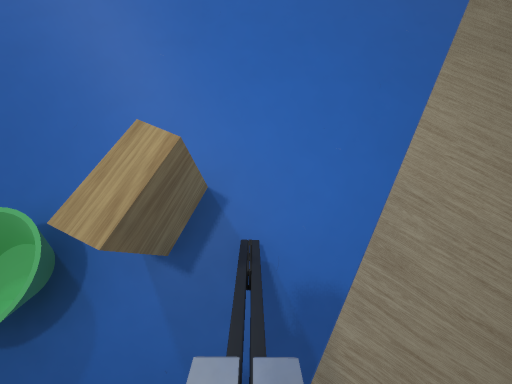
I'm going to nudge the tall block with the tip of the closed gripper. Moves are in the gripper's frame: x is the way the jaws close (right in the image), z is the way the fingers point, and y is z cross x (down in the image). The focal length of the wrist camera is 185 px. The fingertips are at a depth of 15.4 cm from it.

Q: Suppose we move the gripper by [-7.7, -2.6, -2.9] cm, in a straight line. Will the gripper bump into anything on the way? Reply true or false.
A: true

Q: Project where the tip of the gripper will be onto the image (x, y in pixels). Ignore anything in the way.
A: [128, 233]
